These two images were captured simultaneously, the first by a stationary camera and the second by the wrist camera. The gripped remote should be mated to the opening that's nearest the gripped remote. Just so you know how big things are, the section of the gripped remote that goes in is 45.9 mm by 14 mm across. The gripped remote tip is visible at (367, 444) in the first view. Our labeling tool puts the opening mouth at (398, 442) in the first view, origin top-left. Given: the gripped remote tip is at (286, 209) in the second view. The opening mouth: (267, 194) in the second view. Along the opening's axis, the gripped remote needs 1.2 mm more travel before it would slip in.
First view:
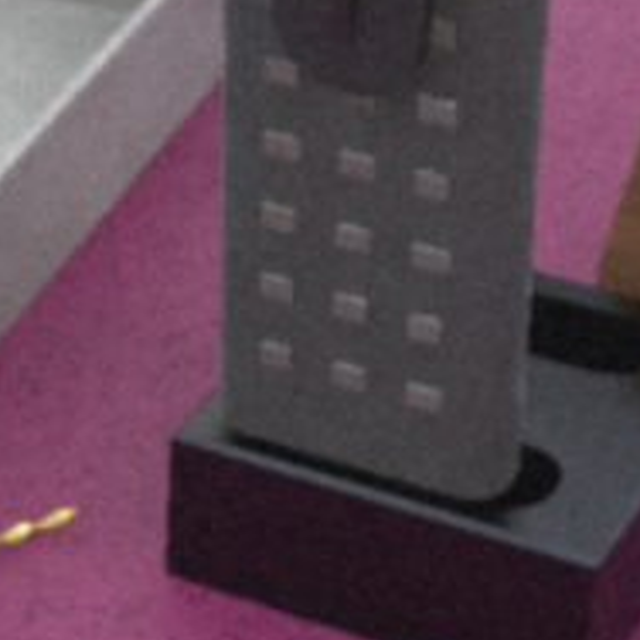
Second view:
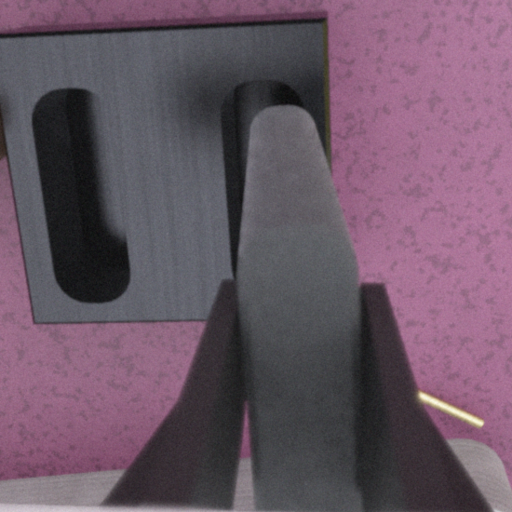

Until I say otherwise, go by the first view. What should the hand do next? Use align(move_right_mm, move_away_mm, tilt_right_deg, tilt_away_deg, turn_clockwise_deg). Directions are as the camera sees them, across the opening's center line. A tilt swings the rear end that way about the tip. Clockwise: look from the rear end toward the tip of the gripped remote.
align(4.5, 2.9, 2, 4, 0)
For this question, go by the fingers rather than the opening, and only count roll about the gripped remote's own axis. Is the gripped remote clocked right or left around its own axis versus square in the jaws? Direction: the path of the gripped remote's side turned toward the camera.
right
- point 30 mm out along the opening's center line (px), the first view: (411, 268)
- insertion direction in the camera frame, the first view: [-0.01, 0.86, 0.51]
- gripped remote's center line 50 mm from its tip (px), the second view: (294, 291)
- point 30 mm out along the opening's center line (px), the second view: (255, 236)
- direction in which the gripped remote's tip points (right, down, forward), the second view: [-0.01, -0.34, 0.94]
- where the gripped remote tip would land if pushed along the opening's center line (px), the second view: (287, 207)
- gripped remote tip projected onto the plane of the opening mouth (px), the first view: (366, 450)
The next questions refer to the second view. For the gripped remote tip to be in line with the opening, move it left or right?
left
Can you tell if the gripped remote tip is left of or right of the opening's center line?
right
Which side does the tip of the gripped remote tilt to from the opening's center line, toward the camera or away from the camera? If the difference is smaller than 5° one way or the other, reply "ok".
ok
